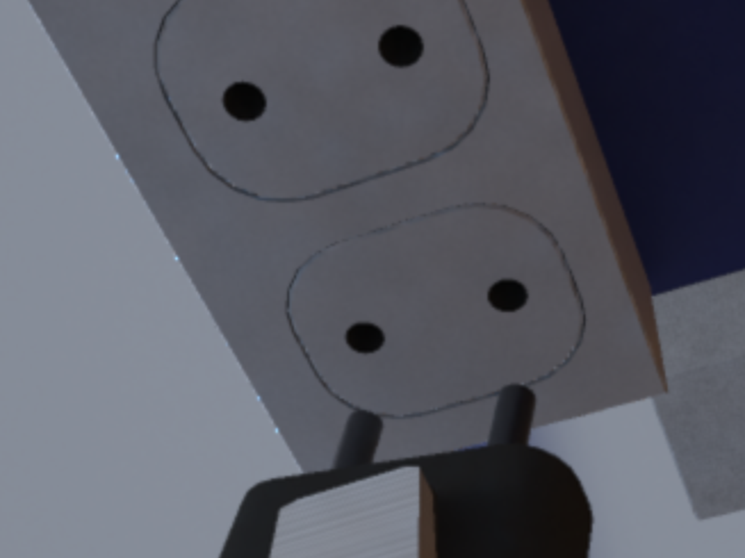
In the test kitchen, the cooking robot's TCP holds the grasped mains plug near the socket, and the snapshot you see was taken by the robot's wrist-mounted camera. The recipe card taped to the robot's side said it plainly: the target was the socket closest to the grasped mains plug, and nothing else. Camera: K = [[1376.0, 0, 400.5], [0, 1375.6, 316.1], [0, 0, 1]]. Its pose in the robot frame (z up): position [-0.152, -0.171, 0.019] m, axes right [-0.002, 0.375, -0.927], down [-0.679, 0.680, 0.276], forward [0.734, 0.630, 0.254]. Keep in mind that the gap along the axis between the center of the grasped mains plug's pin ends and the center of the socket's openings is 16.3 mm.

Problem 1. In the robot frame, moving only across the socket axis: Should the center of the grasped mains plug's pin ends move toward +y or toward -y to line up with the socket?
-y
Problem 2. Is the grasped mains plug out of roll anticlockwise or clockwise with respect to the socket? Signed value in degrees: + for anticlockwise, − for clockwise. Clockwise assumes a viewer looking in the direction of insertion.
0
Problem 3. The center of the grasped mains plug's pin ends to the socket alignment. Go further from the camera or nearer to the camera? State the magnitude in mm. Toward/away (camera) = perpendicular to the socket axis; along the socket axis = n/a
nearer, 1.2 mm
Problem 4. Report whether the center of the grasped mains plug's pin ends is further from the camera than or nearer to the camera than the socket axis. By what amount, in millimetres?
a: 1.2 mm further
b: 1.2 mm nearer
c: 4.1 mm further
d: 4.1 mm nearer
a
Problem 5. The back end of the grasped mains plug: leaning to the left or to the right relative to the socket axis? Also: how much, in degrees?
left, 9 degrees
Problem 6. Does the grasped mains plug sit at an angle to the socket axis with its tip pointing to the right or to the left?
right
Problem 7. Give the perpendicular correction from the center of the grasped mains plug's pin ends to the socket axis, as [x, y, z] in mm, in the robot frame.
[0.2, -1.5, 0.5]
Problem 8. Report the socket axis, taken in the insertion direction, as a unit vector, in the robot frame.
[0.99, 0.13, 0.00]
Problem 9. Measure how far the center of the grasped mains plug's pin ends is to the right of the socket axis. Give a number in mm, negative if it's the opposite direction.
+1.1
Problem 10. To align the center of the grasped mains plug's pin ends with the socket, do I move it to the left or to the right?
left
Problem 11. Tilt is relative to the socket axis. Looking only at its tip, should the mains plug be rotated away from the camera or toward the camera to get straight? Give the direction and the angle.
Away from the camera, 3°
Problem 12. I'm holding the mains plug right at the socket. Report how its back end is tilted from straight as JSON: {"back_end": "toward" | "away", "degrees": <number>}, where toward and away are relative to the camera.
{"back_end": "away", "degrees": 3}
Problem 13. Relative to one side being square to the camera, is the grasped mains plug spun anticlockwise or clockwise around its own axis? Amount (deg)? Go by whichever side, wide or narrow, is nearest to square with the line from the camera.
anticlockwise, 32 degrees
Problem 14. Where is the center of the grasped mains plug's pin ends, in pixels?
(440, 408)
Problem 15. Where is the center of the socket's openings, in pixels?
(435, 317)
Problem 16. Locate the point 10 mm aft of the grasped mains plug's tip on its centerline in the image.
(423, 469)
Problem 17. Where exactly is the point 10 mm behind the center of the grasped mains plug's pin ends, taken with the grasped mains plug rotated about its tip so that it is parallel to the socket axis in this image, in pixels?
(438, 466)
